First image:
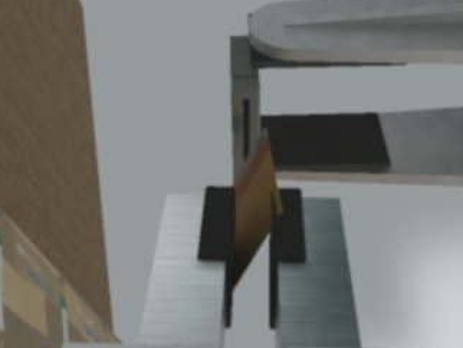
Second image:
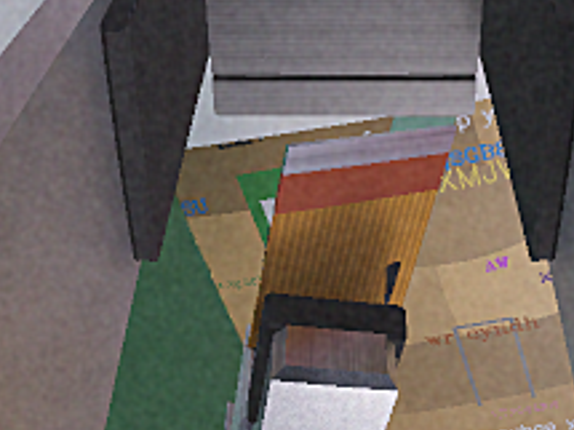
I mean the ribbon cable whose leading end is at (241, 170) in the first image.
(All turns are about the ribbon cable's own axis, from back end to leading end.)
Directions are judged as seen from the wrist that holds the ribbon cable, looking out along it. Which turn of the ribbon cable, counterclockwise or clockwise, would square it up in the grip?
Counterclockwise
